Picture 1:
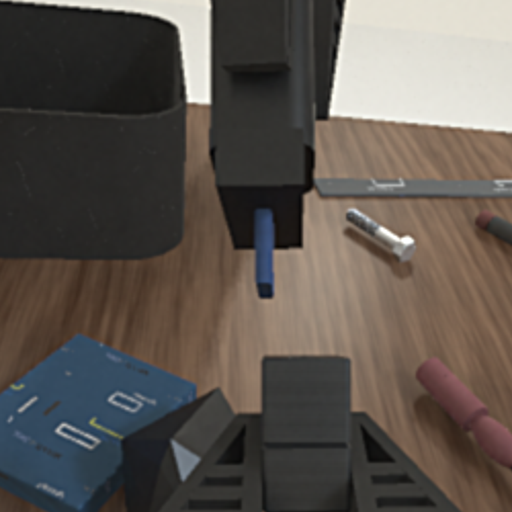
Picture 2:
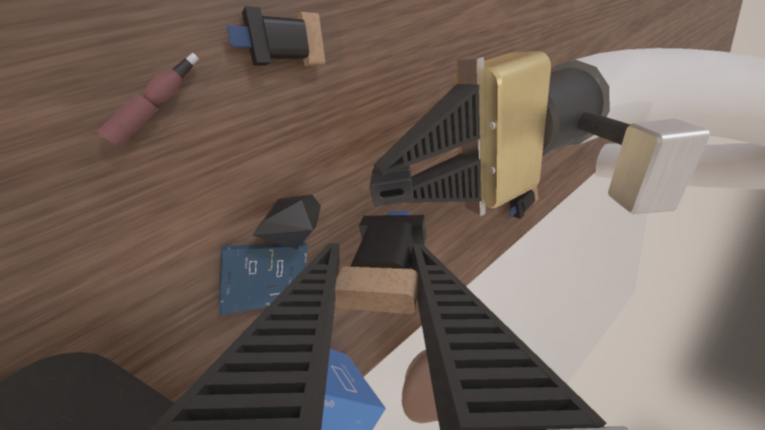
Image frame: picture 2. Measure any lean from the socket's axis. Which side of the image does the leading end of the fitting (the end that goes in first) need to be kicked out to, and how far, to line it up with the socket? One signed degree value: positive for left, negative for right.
10°
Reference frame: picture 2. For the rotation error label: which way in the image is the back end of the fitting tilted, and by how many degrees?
Left, 10°
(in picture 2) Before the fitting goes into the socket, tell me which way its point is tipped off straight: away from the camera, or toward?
Toward
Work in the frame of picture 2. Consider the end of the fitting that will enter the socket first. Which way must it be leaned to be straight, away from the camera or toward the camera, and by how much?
Away from the camera, 2°
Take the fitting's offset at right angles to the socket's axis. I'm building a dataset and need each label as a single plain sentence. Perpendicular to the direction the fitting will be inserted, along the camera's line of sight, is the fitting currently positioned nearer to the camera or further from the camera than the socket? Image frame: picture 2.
It is positioned further from the camera.
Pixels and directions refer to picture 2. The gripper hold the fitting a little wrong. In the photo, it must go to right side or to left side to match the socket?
Left side
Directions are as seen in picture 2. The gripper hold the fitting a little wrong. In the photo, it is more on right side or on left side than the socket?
Right side
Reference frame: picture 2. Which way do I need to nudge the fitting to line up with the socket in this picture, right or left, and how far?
Left, 5 mm
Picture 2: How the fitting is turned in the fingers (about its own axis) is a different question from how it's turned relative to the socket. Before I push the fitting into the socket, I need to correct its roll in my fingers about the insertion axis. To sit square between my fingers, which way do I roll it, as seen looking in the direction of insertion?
Clockwise
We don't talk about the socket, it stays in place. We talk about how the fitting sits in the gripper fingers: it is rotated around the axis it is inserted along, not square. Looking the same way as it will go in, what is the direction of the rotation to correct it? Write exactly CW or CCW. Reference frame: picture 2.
CW
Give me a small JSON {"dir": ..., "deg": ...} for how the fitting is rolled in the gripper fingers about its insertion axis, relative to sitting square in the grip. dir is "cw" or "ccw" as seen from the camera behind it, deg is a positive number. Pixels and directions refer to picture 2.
{"dir": "ccw", "deg": 12}
